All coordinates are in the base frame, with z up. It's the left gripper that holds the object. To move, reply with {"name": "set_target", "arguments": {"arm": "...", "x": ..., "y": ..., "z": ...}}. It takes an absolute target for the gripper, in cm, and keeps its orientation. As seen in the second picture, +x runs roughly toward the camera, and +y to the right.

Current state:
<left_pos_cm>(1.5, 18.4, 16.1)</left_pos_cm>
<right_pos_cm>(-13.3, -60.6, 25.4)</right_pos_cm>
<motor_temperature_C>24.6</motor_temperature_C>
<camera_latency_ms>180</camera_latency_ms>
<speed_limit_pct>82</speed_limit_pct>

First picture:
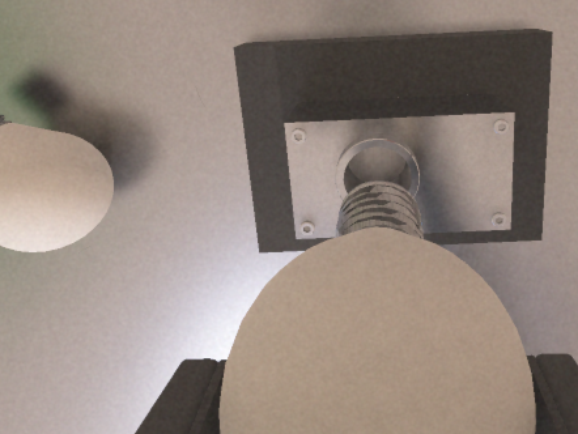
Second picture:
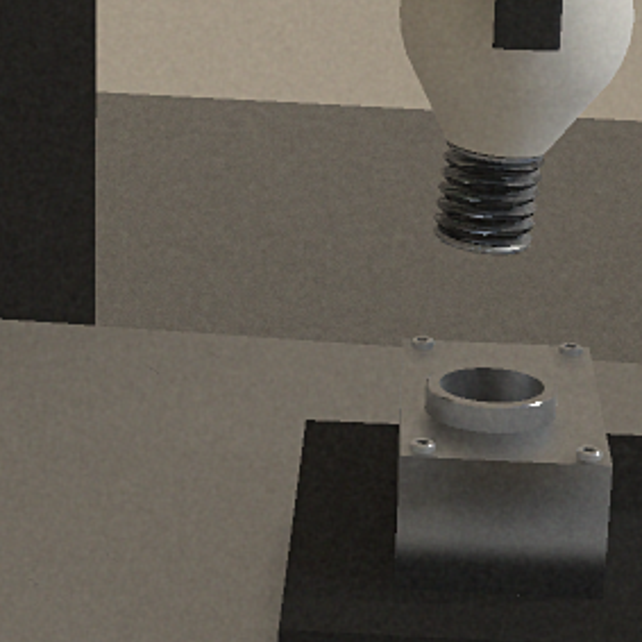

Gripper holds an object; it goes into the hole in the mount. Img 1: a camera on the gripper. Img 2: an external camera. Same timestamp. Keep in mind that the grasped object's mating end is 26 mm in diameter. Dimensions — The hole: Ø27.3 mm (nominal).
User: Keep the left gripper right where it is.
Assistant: {"name": "set_target", "arguments": {"arm": "left", "x": 1.5, "y": 18.4, "z": 16.1}}
